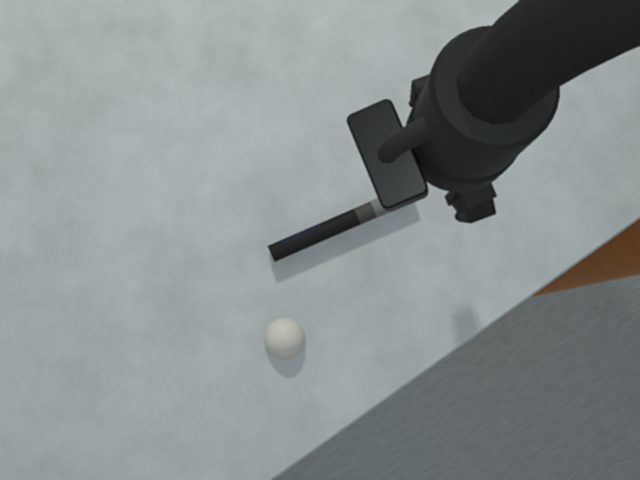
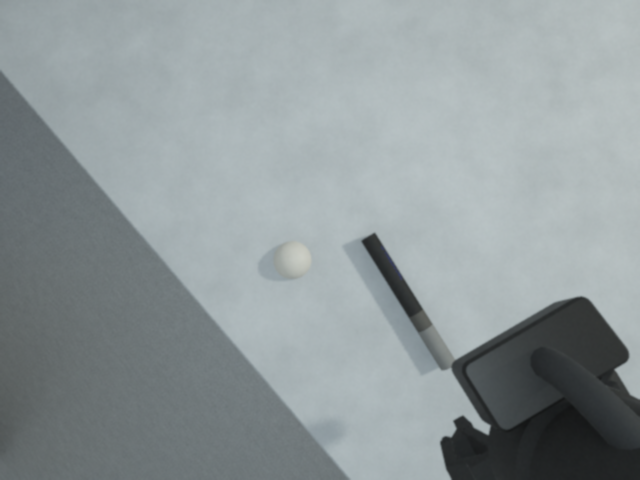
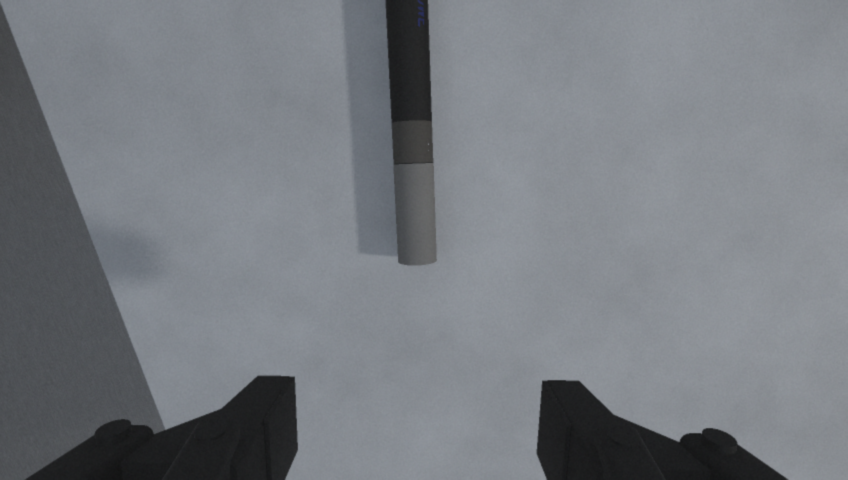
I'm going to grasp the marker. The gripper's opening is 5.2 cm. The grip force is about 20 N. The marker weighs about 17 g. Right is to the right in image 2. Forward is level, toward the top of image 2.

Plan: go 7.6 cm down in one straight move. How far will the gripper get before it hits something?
All the way
